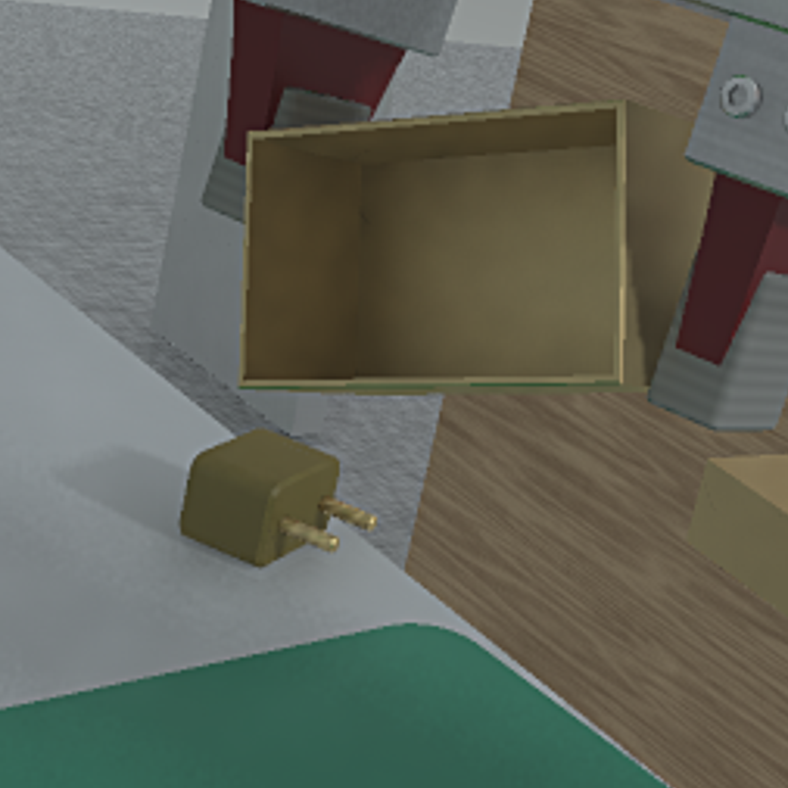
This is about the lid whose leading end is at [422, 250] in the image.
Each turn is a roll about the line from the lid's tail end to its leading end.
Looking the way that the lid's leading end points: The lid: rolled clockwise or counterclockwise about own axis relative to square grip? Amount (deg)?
Clockwise, 22 degrees
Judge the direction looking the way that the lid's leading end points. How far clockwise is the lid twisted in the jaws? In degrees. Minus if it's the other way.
22
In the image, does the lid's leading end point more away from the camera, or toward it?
Toward
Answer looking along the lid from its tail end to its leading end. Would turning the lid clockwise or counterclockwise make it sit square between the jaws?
Counterclockwise
